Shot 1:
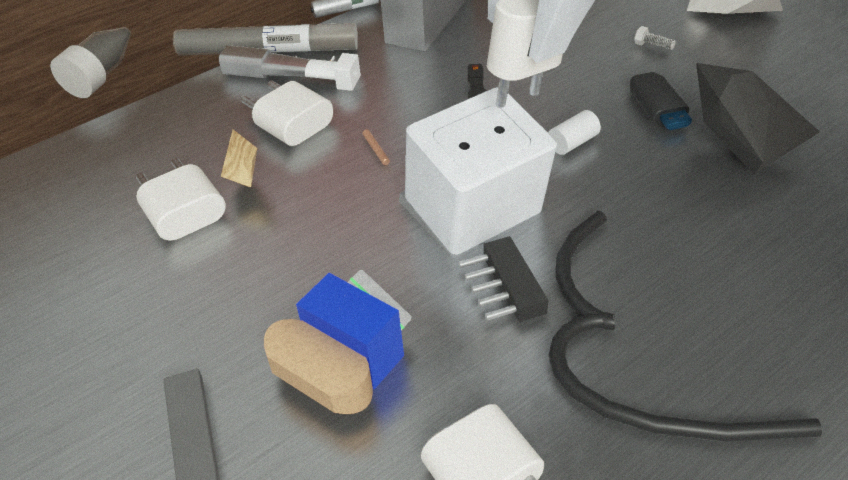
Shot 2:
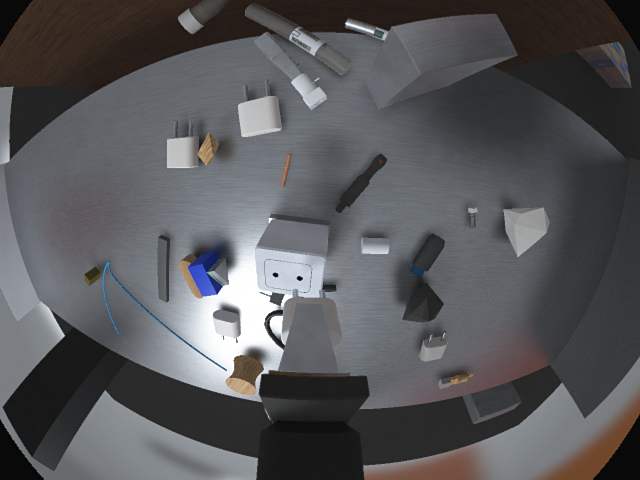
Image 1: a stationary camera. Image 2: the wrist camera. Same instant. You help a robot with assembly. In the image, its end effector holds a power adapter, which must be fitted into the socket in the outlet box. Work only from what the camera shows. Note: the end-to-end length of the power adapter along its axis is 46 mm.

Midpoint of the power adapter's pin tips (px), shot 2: (308, 290)
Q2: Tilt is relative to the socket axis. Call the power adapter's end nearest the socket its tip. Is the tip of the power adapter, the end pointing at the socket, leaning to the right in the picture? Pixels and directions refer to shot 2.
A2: No
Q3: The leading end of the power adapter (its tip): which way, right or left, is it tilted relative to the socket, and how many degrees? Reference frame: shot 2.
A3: Left, 7°
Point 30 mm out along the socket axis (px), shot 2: (279, 304)
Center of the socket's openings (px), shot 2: (287, 276)
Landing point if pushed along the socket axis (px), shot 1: (513, 121)
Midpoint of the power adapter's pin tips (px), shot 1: (517, 99)
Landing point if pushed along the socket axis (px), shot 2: (310, 279)
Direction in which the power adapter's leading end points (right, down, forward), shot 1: [-0.08, 0.72, 0.69]
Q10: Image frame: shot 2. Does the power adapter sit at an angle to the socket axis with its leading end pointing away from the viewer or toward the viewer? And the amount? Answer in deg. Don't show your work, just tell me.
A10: 7° away
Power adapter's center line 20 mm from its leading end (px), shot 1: (524, 59)
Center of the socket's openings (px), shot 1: (482, 137)
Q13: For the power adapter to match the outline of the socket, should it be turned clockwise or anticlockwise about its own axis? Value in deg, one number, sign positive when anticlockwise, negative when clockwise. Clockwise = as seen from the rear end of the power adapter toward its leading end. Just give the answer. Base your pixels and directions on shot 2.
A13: -2
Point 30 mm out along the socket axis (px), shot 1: (488, 86)
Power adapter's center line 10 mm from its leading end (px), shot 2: (309, 299)
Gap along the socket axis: 13.3 mm
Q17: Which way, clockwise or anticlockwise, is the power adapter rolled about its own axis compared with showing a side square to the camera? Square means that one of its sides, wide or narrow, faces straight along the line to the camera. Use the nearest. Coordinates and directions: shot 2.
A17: Clockwise
